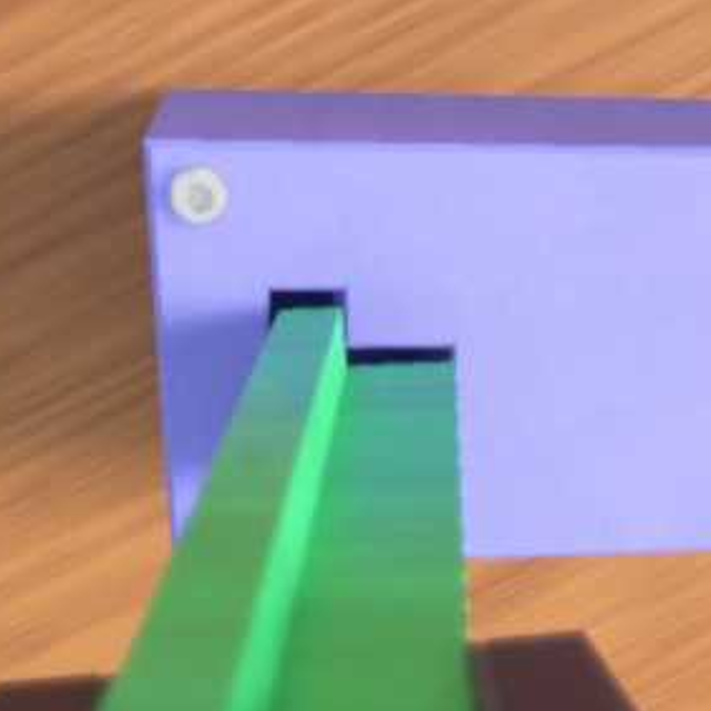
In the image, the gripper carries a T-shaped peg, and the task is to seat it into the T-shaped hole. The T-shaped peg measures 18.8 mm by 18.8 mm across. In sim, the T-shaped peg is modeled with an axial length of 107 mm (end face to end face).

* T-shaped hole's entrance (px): (362, 379)
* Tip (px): (373, 388)
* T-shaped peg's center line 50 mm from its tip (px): (348, 551)
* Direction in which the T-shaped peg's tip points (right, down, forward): [-0.06, -0.39, 0.92]
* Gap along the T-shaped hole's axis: 0.0033 m
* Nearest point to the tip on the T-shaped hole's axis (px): (364, 387)
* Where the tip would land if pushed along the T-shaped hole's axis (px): (371, 379)
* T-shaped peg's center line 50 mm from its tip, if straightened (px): (418, 558)

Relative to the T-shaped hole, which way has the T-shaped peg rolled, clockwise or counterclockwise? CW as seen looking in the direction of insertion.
Counterclockwise

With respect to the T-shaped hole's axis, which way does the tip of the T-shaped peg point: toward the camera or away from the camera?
Away

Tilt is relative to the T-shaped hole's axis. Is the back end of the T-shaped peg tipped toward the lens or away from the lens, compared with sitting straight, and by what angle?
Toward the lens, 2°

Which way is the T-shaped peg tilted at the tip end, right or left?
Right
